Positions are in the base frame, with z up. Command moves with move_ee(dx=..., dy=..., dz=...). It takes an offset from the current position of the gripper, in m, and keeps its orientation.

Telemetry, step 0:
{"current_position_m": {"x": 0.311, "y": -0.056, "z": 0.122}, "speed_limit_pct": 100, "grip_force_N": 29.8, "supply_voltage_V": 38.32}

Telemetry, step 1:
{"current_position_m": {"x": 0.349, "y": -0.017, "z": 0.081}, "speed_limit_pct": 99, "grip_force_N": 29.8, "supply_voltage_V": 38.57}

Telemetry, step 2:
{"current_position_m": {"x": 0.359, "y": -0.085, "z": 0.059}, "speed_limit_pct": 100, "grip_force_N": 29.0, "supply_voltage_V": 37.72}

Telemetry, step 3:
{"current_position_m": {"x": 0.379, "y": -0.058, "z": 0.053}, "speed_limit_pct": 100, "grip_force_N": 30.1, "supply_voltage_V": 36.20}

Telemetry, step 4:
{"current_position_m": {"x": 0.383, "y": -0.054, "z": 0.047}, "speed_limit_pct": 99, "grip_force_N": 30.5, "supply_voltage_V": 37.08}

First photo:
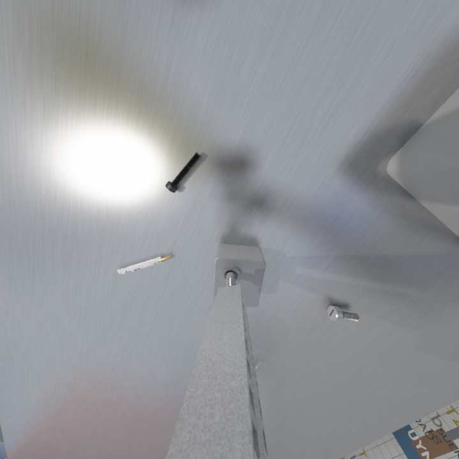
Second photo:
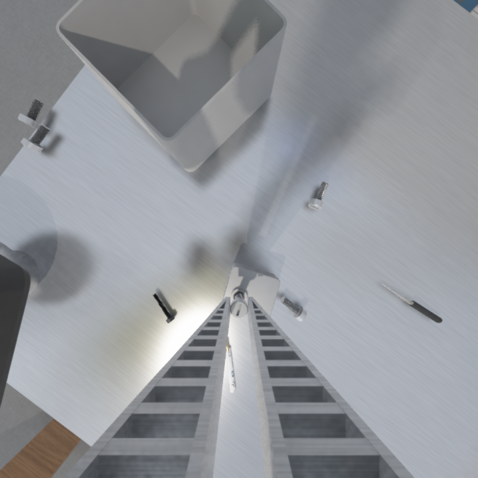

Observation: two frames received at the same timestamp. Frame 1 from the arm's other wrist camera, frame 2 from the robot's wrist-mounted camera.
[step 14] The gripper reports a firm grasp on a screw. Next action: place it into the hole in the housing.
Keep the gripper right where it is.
move_ee(dx=0.000, dy=0.000, dz=0.000)
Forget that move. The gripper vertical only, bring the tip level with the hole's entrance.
move_ee(dx=0.000, dy=0.000, dz=0.000)
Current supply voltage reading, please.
37.08 V
